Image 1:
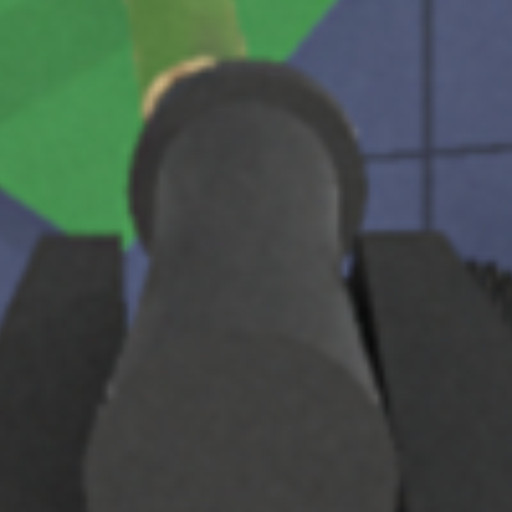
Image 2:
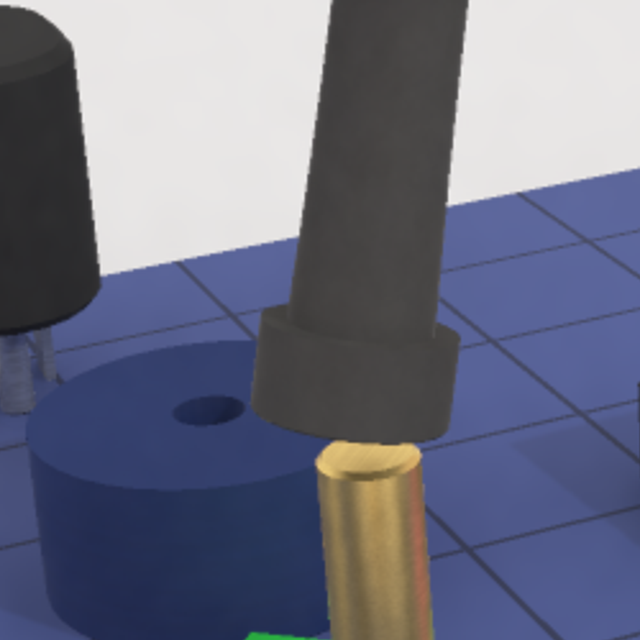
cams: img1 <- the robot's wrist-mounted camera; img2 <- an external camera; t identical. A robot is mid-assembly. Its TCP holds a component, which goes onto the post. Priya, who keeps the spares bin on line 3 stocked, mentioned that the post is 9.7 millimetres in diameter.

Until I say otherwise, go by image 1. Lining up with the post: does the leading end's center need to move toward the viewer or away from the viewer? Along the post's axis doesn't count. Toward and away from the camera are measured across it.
Toward
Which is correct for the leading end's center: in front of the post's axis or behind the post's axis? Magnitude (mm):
Behind, 3.0 mm
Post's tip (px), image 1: (202, 118)
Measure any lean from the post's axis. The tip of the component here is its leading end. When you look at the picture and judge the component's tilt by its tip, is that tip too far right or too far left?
The tip is too far right.
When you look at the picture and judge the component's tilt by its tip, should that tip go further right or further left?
The tip should go further left.
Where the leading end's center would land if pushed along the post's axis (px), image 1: (240, 144)
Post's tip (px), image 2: (367, 452)
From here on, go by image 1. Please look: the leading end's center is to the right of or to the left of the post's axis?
Right
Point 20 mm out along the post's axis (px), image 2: (351, 248)
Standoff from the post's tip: 5.2 mm
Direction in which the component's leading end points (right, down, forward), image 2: [-0.13, 0.97, 0.22]
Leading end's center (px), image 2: (349, 418)
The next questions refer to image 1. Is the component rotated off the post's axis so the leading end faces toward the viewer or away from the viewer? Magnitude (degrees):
Away, 14.5°
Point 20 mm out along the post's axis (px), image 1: (224, 225)
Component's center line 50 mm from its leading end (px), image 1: (243, 337)
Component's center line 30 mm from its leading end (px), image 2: (389, 86)
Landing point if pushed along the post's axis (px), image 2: (354, 470)
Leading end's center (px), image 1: (247, 170)
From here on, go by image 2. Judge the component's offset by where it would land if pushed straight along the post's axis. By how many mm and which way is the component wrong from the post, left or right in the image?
1.4 mm left
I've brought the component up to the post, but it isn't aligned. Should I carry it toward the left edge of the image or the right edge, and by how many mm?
The right edge, 1.4 mm
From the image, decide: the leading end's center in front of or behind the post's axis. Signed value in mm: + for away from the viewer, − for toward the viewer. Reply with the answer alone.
-3.7
